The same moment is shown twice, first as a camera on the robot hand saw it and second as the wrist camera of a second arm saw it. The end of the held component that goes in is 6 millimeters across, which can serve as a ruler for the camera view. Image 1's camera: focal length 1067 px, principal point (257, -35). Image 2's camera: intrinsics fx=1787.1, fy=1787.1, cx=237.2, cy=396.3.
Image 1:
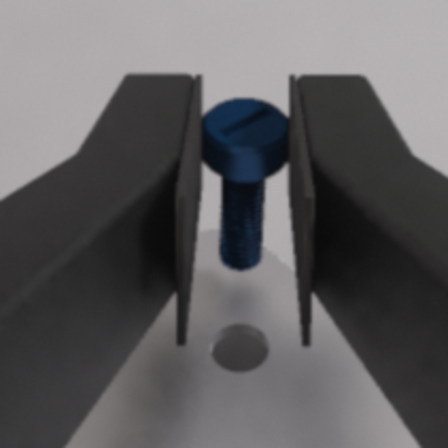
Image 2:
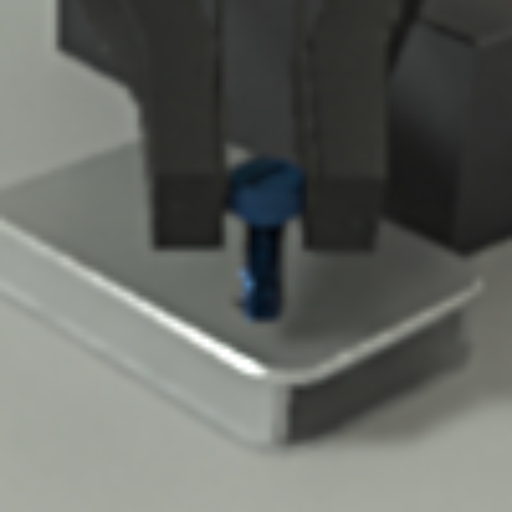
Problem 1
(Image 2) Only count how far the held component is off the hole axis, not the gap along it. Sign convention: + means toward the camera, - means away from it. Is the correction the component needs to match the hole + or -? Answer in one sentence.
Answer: The correction is -.
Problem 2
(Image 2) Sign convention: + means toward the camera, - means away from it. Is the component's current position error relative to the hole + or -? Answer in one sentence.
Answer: The error is +.
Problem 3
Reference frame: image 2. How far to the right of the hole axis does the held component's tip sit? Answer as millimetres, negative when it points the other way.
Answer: 1.0
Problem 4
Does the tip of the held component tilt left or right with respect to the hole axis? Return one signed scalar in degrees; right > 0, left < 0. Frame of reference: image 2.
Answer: 1
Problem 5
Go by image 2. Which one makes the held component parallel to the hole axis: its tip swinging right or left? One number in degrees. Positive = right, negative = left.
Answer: -1
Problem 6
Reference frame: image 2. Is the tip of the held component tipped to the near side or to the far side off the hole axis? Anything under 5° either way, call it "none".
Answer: none
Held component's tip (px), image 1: (240, 256)
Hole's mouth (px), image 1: (239, 347)
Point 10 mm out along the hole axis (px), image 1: (240, 293)
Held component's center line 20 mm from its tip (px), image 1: (245, 139)
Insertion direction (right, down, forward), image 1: [-0.01, 0.85, 0.52]
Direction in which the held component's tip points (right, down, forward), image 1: [-0.04, 0.87, 0.49]
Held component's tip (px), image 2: (262, 313)
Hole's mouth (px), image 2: (256, 299)
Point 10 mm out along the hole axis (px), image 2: (259, 240)
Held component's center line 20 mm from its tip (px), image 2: (266, 192)
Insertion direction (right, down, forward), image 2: [-0.04, 0.84, 0.55]
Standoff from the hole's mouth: 4.2 mm
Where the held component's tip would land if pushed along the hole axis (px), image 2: (261, 338)
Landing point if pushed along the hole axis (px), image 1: (240, 278)
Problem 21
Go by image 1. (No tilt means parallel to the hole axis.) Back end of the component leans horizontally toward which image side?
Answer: Right
